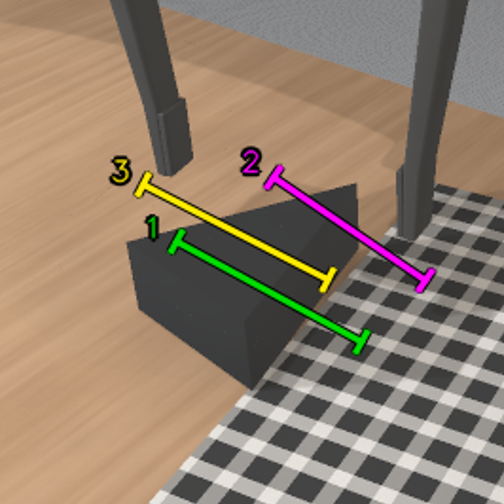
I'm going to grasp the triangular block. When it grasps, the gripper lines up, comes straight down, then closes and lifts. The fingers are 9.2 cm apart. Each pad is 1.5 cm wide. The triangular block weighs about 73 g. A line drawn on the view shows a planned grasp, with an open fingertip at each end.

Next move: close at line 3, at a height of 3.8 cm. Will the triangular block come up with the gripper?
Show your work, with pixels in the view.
Open fingertips: [143, 184] and [328, 279]
Way in: clear.
Between the pads: nothing. They close 0.7 cm short of it.
Answer: No.
